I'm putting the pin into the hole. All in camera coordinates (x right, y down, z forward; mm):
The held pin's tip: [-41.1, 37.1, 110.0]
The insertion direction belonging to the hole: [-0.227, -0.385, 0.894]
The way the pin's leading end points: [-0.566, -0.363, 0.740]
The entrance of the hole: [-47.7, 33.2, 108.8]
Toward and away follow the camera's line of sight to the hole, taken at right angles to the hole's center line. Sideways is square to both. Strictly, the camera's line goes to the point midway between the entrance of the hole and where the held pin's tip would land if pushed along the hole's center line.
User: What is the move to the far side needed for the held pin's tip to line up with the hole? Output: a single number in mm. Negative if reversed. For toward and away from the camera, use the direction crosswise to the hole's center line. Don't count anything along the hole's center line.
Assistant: -2.0
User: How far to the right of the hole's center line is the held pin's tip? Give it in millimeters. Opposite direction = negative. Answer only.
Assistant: 7.3
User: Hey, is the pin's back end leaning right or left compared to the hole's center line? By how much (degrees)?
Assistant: Right, 21°
